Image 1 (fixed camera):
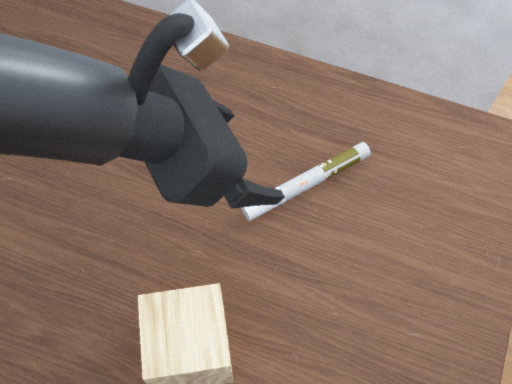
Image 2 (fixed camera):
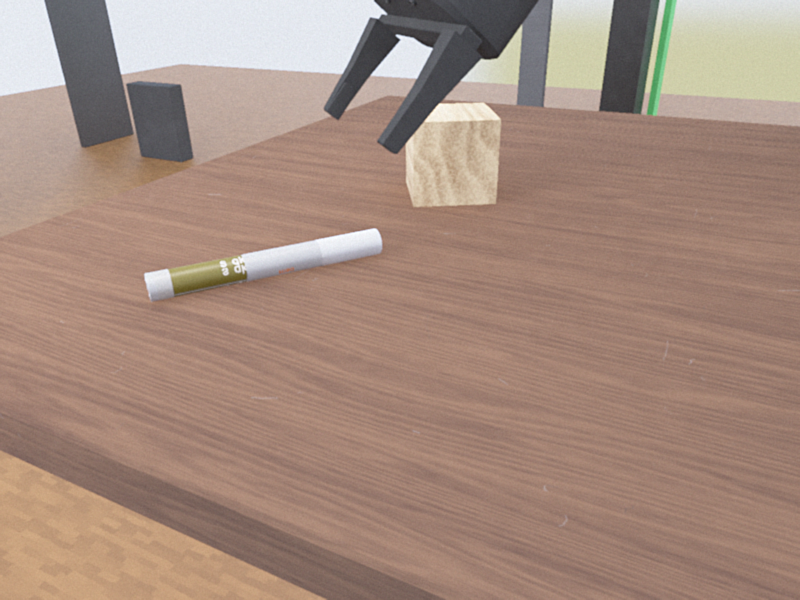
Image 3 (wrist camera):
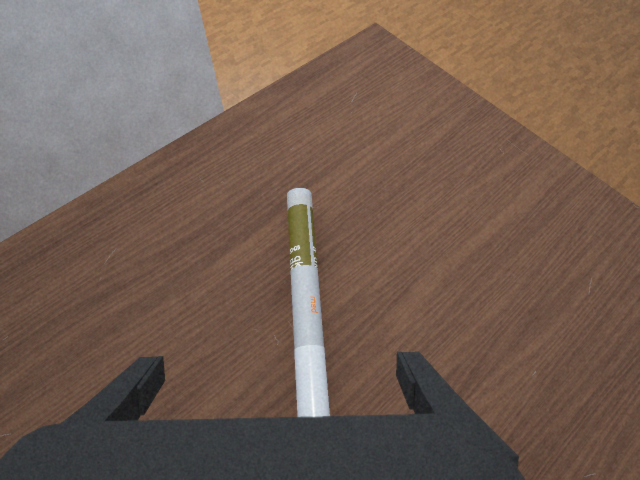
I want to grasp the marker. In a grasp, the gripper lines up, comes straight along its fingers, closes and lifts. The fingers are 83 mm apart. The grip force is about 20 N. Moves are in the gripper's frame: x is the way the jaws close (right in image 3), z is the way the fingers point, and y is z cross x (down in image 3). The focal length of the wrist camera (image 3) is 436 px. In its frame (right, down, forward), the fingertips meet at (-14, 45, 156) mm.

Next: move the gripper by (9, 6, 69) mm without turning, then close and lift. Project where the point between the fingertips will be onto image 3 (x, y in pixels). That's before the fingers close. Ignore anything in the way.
(305, 312)

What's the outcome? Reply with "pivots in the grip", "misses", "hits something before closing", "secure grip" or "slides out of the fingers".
misses

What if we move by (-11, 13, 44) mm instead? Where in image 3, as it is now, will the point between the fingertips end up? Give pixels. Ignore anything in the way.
(264, 345)

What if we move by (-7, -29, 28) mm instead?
(267, 267)

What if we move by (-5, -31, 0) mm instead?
(264, 282)

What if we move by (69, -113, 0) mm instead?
(496, 25)
